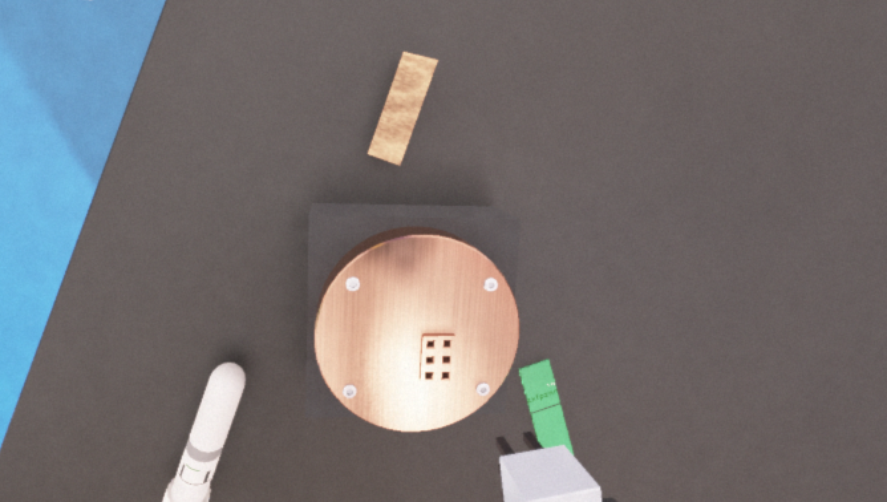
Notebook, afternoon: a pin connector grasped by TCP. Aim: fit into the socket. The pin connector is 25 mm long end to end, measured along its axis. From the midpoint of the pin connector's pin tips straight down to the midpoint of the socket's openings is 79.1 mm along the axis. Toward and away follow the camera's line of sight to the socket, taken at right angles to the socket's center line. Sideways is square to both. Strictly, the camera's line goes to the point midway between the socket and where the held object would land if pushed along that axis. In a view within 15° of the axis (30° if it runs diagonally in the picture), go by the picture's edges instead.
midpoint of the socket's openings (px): (438, 360)
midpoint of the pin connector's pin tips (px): (516, 465)
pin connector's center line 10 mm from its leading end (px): (534, 494)
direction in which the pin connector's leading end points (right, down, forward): [-0.08, -0.04, 1.00]
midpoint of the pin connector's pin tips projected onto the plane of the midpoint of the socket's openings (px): (441, 330)
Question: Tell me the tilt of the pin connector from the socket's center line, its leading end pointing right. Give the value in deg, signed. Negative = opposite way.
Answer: -3
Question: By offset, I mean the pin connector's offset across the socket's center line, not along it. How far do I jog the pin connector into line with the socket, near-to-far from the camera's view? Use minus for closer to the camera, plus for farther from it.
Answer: +12.9 mm
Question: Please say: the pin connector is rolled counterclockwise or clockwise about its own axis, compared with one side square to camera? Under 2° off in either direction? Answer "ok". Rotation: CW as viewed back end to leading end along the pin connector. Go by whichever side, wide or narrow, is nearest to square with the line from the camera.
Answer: clockwise
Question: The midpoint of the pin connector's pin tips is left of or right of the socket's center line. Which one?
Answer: right
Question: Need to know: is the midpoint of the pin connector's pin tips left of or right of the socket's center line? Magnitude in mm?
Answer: right, 7.7 mm
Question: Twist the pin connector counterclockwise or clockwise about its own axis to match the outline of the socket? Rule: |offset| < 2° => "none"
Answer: clockwise
